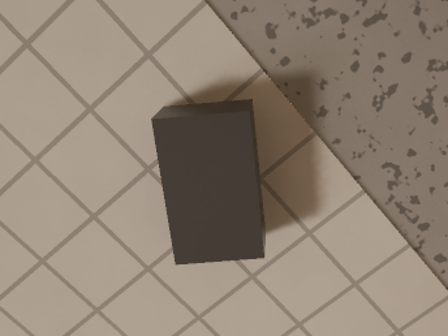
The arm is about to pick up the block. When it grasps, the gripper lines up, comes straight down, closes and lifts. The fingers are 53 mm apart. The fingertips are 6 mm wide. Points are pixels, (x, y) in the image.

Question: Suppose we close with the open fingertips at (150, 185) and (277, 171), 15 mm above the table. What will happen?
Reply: It's held firmly, and lifts cleanly.
